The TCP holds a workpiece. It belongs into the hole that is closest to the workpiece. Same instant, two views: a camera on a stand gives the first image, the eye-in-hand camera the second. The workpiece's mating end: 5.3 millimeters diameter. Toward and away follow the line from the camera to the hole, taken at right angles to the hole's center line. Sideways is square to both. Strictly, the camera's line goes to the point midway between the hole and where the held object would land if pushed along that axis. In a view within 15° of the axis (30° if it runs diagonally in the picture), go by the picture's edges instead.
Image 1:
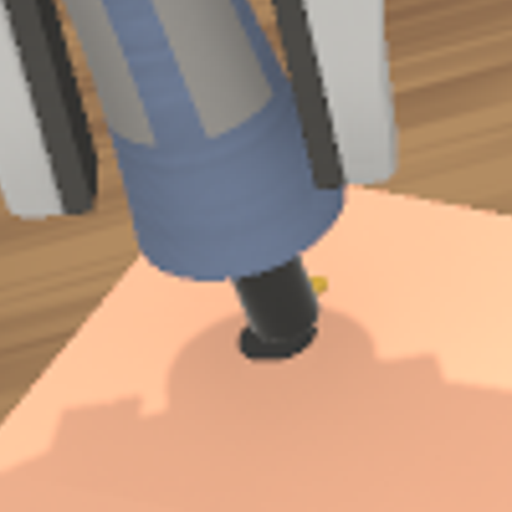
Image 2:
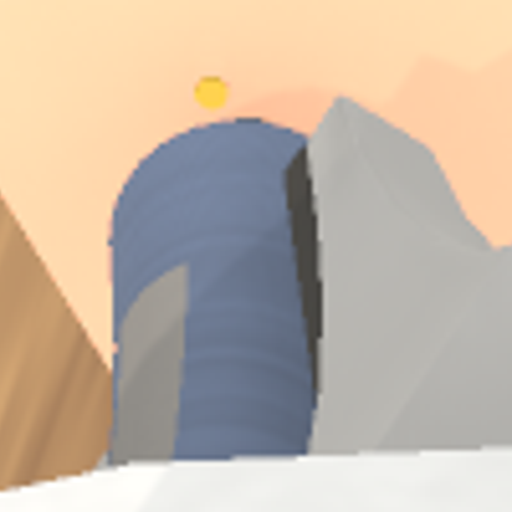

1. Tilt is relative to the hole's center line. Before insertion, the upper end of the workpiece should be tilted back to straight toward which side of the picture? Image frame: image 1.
Right
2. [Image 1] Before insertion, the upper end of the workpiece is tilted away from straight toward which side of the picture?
Left
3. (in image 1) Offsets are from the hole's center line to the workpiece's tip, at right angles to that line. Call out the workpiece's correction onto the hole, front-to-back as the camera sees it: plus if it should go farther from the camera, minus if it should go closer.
-1 mm
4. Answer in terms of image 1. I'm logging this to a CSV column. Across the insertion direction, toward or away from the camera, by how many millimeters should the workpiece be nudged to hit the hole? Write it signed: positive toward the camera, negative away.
1
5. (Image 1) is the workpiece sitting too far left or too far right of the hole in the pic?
too far right
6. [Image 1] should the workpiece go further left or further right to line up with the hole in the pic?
further left
